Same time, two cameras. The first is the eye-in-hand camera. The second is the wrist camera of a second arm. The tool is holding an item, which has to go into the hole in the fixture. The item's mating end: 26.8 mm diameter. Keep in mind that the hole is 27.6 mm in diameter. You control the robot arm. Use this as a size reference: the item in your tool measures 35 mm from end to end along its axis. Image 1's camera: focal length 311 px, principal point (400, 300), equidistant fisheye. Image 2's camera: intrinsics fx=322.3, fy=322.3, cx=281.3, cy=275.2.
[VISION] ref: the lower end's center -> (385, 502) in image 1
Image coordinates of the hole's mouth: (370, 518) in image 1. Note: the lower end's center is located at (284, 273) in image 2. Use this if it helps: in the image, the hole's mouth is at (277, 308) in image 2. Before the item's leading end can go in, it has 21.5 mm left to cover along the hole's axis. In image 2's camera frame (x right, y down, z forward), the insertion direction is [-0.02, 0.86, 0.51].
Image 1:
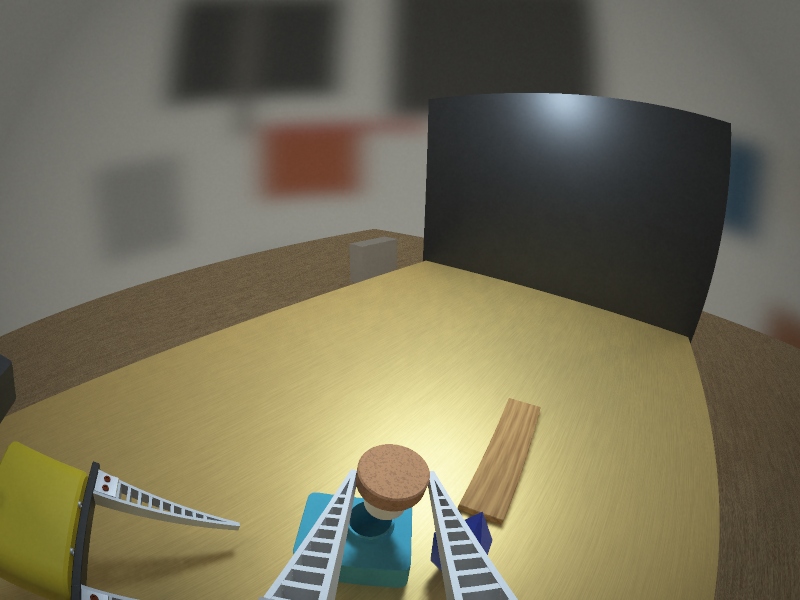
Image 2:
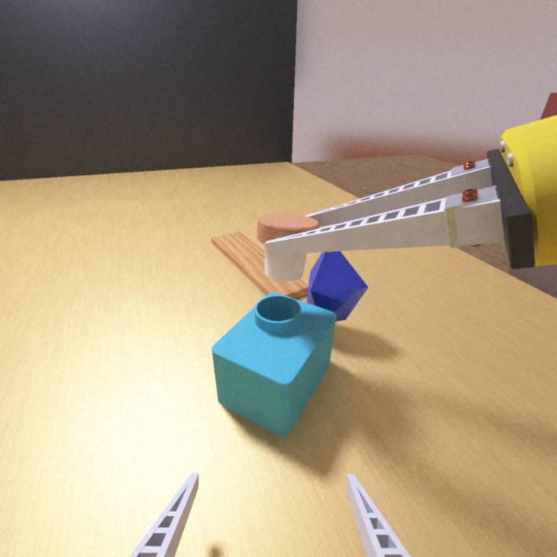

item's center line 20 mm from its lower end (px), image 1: (390, 485)
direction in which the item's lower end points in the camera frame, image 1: [-0.17, 0.91, 0.37]
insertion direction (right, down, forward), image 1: [-0.02, 0.92, 0.39]
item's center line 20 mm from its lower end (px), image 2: (286, 243)
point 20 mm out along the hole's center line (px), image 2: (278, 282)
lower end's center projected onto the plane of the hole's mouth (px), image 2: (283, 300)
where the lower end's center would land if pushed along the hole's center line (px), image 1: (385, 518)

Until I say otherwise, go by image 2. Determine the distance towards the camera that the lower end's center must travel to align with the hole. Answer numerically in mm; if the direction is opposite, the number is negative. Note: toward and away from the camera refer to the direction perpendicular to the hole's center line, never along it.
9

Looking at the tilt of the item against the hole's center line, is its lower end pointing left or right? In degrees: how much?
3.3° left

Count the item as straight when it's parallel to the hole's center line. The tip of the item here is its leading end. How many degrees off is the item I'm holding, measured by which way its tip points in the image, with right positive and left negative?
-3.3°

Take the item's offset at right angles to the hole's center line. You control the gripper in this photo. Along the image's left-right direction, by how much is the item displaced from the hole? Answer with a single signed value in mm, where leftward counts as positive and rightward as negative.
-4 mm

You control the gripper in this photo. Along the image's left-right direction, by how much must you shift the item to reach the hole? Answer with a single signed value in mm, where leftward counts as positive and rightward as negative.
+4 mm

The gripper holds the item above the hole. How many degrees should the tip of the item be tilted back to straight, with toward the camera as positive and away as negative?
-7.7°

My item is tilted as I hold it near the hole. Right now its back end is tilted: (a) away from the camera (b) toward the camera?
a

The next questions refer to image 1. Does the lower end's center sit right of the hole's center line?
yes
